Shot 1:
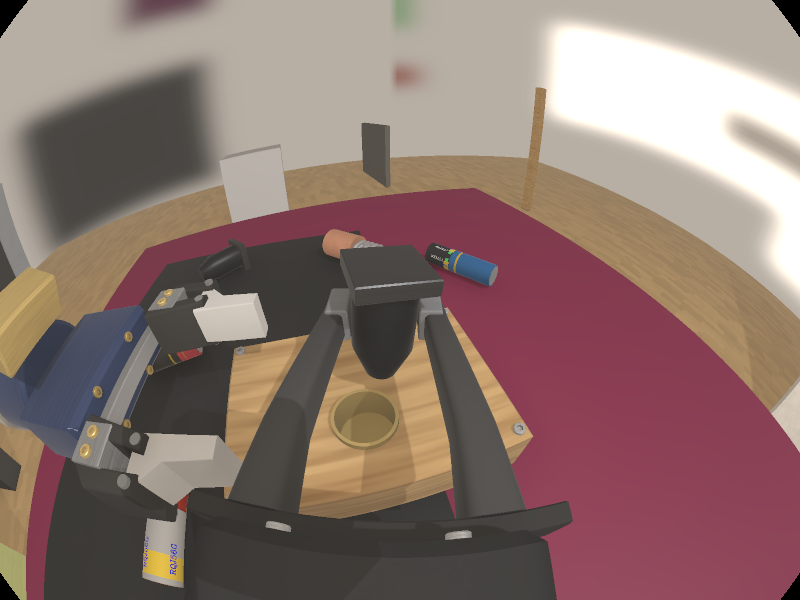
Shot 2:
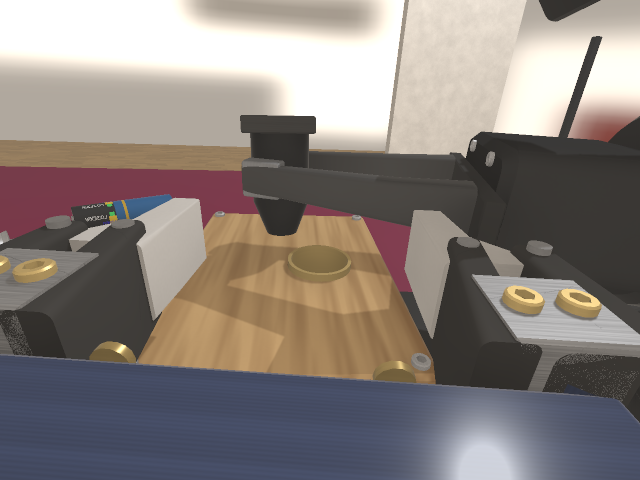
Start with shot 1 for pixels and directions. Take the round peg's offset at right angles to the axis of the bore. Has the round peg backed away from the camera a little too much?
Yes

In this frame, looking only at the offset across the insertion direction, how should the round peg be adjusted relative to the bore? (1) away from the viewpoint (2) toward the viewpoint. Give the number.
2

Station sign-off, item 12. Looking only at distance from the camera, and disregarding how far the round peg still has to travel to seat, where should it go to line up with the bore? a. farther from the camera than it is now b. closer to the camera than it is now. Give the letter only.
b

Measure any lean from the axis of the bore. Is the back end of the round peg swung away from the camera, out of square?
Yes

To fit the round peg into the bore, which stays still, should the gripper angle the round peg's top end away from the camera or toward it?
Angle the top end 2 degrees toward the camera.

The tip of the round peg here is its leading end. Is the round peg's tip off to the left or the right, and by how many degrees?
The left, 5°

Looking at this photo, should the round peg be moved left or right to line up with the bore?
It should be moved left.

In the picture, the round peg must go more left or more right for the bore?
More left

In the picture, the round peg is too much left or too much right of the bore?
Too much right
